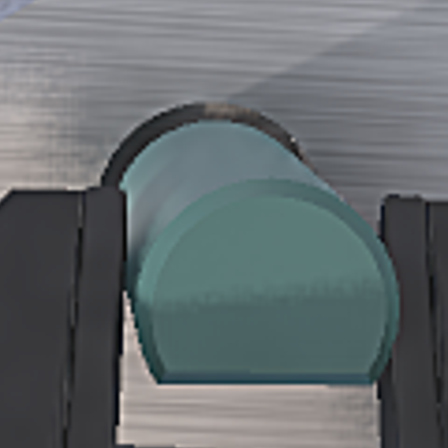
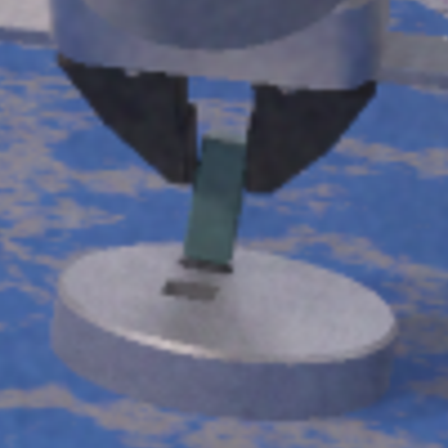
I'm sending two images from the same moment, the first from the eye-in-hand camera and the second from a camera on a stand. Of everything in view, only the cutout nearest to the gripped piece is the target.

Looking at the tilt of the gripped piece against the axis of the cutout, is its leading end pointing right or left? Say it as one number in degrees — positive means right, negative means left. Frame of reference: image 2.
-2
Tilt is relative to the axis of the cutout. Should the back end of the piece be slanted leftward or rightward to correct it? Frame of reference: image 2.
It should be slanted leftward.
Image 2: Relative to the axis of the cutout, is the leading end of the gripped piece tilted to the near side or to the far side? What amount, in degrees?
0 degrees
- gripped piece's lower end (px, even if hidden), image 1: (214, 221)
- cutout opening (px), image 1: (209, 216)
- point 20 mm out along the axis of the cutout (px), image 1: (225, 269)
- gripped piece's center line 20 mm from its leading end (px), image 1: (247, 276)
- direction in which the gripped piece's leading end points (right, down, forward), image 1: [-0.07, -0.12, 0.99]
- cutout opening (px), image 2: (205, 265)
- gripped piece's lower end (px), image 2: (206, 258)
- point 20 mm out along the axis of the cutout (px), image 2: (215, 186)
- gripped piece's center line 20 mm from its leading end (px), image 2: (220, 179)
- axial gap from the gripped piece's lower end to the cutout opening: 2.0 mm
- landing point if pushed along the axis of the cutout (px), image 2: (205, 265)
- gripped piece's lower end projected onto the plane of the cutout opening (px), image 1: (212, 217)
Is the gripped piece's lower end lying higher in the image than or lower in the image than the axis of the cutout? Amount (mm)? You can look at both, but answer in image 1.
0.0 mm
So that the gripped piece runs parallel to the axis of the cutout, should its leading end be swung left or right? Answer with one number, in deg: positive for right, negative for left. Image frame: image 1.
2
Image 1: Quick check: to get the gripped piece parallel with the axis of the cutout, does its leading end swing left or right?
right
